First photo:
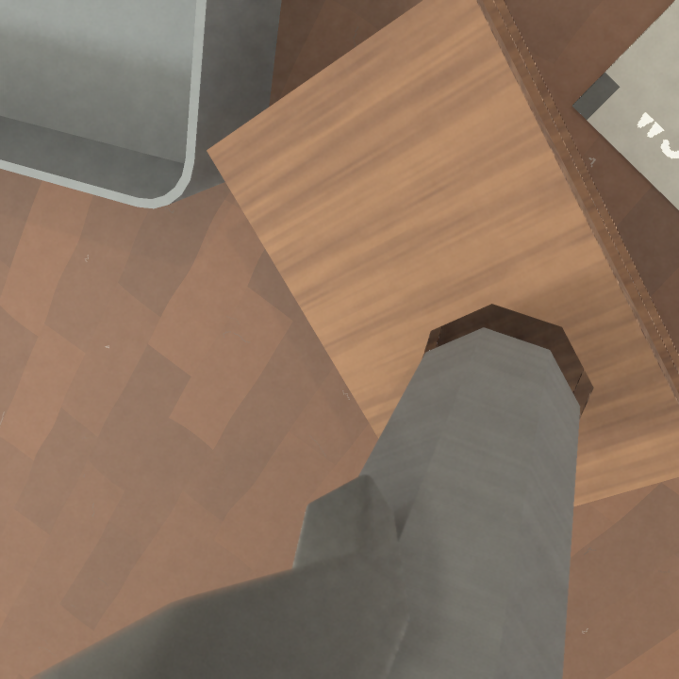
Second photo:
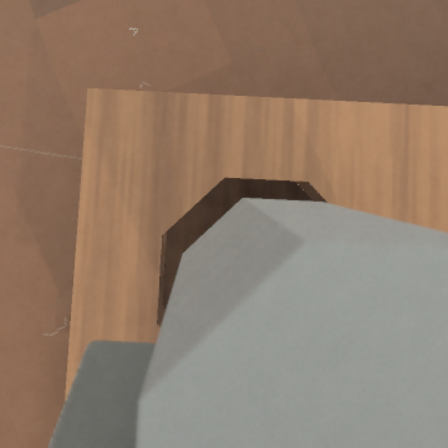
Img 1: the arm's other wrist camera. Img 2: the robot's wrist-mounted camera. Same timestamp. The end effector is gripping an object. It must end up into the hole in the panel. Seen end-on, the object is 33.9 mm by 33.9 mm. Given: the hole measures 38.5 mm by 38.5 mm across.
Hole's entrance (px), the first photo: [499, 387]
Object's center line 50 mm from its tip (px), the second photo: [309, 354]
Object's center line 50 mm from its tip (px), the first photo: [447, 554]
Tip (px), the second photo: [278, 300]
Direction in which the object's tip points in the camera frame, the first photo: [0.32, -0.38, 0.87]
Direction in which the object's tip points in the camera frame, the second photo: [-0.01, 0.18, 0.98]
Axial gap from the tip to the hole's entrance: 13.7 mm
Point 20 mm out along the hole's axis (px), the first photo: [486, 429]
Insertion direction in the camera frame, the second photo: [-0.01, 0.18, 0.98]
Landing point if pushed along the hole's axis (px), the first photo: [499, 379]
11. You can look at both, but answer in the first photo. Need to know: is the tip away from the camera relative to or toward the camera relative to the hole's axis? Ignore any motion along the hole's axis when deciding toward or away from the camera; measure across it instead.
Toward
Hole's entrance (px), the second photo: [262, 284]
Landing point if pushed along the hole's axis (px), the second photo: [272, 290]
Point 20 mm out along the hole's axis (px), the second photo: [270, 298]
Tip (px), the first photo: [491, 406]
